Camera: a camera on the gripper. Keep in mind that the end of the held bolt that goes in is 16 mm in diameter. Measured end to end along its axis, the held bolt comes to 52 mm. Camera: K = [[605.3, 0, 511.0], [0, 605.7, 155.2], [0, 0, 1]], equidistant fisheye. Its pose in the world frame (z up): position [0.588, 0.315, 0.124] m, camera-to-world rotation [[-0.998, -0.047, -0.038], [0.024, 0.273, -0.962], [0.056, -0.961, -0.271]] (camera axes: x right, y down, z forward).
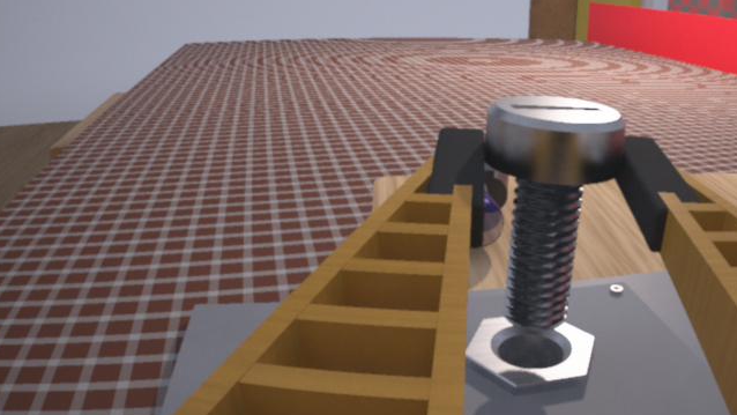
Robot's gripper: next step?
It's lined up and straight, so push it straight in.
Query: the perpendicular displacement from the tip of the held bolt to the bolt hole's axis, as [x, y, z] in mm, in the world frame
[0.1, 0.0, 0.0]
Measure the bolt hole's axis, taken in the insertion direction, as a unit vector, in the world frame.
[0.00, 0.00, -1.00]
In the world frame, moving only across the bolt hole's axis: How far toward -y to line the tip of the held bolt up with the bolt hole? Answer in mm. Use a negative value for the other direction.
0
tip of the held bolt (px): (534, 316)
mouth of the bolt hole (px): (531, 345)
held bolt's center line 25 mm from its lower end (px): (545, 222)
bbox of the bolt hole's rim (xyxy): [498, 328, 564, 364]
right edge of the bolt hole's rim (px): (564, 348)
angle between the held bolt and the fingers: 94.7 degrees
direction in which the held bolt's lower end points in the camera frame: [-0.09, 0.96, 0.27]
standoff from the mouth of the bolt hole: 9 mm
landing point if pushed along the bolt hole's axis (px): (531, 345)
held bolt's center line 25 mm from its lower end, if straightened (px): (542, 222)
